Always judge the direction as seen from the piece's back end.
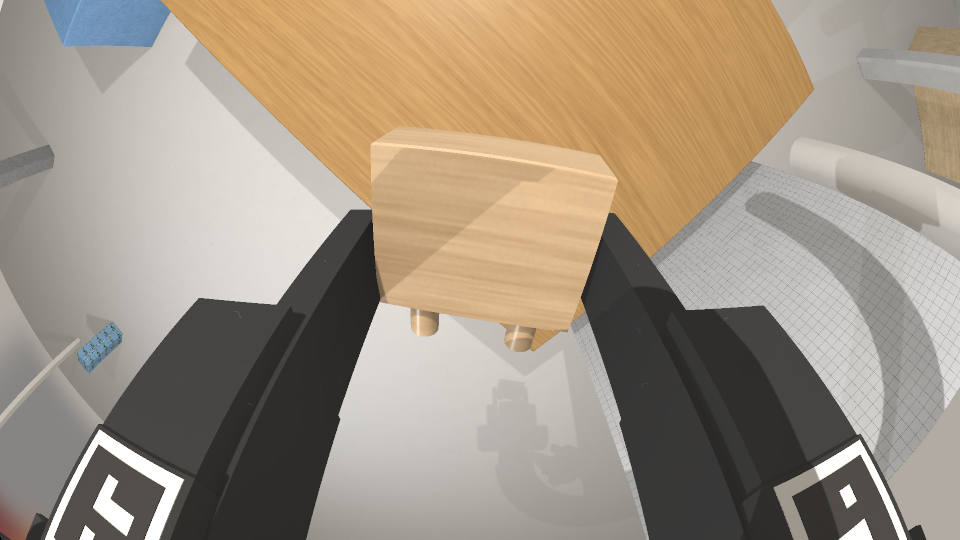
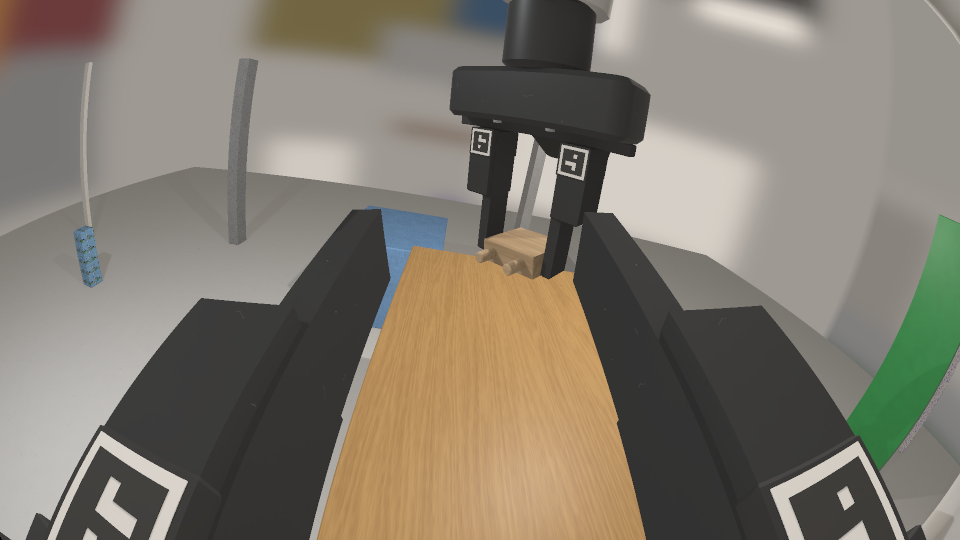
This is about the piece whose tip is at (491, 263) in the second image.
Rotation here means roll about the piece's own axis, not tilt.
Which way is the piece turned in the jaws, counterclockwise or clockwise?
Clockwise
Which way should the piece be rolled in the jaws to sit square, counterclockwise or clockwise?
Counterclockwise
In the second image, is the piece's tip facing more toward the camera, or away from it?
Toward
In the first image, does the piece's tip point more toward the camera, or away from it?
Away
